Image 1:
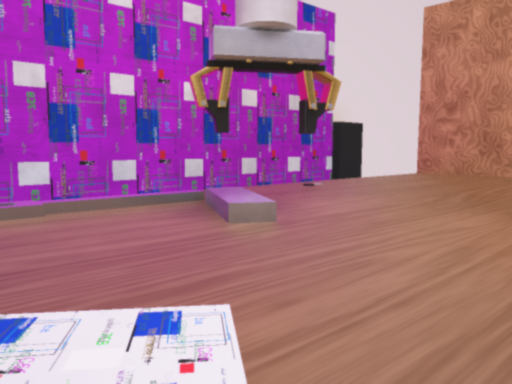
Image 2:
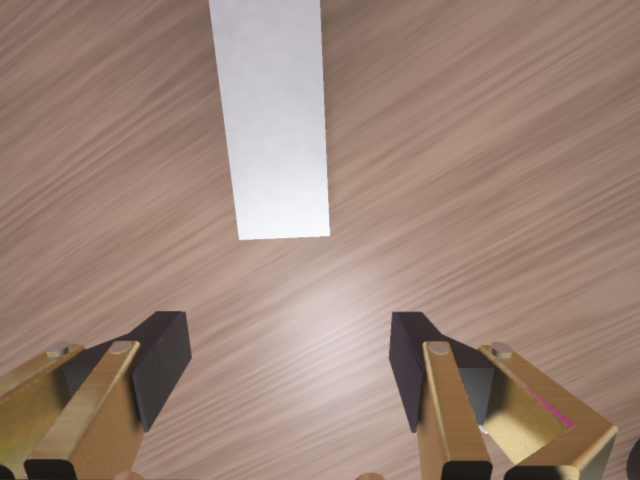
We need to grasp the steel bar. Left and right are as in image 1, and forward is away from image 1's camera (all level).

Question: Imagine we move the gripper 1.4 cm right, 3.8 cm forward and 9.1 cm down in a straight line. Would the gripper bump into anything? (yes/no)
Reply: yes
